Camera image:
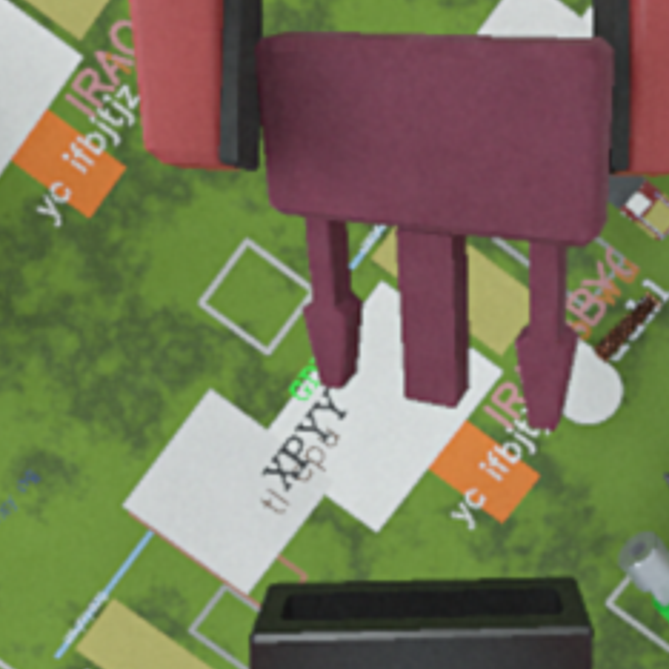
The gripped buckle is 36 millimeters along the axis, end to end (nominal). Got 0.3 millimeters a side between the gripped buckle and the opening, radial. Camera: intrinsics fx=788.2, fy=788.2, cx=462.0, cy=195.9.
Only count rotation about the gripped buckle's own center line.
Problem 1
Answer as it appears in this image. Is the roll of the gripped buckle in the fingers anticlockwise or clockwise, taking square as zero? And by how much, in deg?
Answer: clockwise, 22°
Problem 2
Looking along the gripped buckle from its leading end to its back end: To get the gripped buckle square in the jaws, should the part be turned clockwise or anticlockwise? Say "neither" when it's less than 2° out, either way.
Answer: clockwise
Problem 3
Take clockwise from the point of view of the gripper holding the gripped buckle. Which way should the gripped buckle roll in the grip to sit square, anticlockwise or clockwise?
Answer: anticlockwise
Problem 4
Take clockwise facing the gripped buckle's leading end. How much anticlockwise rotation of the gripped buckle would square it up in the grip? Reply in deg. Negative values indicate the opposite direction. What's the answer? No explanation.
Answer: -22
